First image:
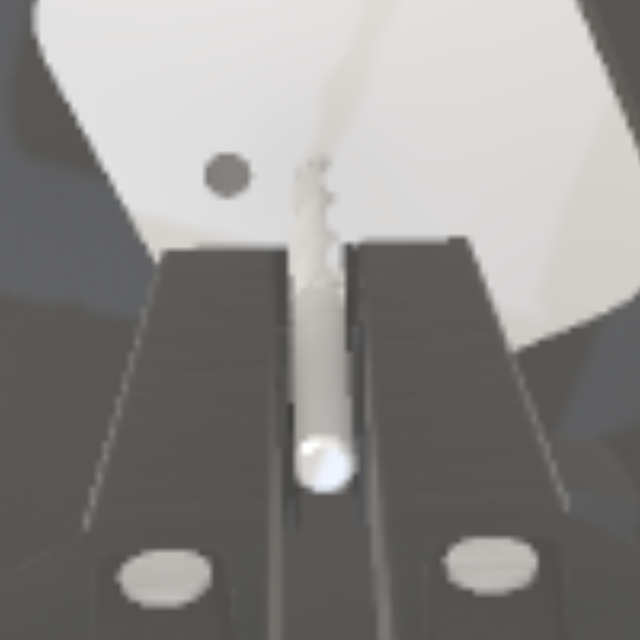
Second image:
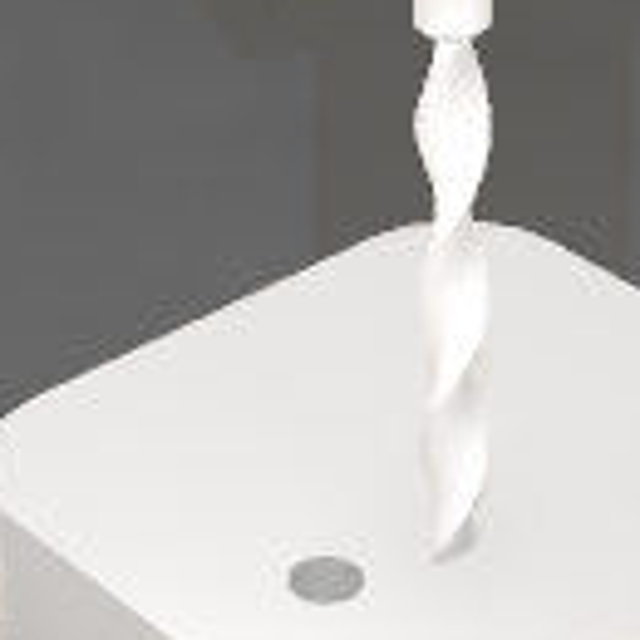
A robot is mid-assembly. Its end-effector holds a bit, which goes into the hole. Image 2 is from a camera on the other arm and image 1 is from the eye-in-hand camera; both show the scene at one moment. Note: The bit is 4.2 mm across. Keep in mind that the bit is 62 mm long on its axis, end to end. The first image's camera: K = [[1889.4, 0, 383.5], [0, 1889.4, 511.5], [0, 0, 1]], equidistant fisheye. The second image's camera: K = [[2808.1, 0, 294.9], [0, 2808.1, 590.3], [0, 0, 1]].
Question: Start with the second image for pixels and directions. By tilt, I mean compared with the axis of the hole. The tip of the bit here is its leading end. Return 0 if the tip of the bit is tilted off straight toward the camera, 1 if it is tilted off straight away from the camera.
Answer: 0
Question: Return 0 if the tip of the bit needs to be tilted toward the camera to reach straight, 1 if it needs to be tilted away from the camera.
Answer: 1
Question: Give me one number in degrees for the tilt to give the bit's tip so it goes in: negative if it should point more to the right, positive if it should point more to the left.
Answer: +1.5°
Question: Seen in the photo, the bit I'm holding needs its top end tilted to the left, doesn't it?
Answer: No
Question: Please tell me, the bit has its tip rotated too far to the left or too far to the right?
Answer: Too far to the right.
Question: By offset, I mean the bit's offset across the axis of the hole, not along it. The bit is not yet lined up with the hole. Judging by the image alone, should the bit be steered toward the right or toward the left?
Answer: Toward the left
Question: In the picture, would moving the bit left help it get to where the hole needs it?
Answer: Yes
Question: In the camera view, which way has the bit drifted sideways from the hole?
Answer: To the right
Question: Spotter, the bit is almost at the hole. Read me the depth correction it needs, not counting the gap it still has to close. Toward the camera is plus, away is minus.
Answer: +3.2 mm
